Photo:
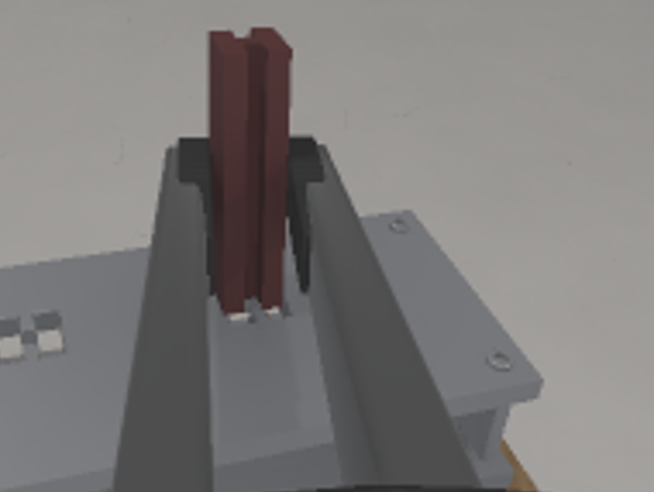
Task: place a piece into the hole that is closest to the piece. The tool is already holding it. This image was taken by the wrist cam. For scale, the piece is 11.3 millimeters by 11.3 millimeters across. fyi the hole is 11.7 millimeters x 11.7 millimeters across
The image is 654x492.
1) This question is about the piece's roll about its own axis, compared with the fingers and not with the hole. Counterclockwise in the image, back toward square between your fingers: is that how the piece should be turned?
No
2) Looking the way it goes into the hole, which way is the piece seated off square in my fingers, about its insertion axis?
Counterclockwise
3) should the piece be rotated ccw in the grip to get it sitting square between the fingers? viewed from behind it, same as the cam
no
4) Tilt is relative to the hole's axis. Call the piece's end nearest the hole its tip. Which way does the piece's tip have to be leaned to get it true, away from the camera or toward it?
Away
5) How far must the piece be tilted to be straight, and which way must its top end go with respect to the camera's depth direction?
5 degrees, top end toward the camera
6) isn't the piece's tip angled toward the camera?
yes
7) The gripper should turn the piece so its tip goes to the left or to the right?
So the tip goes to the left.
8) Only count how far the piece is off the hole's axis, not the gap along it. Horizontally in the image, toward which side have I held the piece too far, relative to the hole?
The left.
